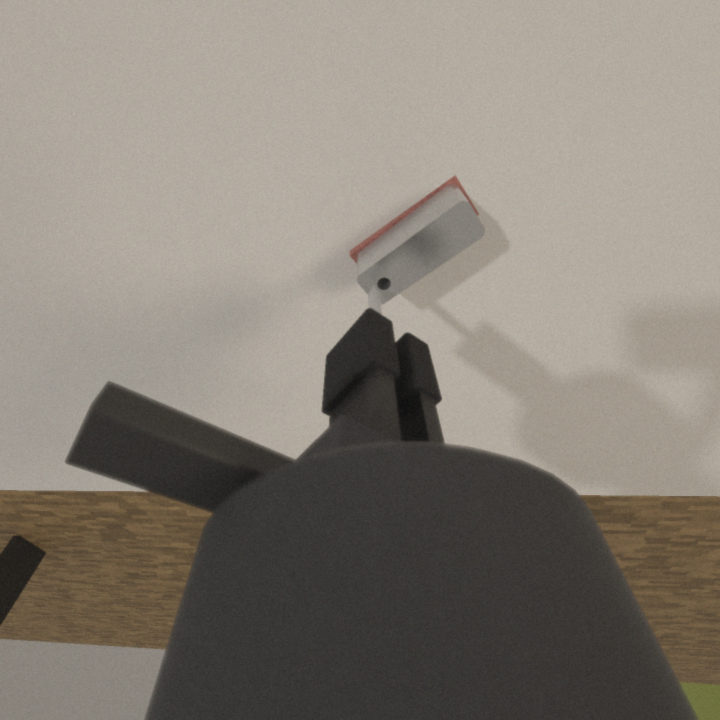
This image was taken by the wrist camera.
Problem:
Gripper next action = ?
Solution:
Move the held pin 4.3 mm to the right. Then push it straight in.
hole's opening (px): (384, 283)
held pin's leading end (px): (374, 286)
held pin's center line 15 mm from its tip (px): (374, 305)
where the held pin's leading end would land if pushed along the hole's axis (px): (373, 284)
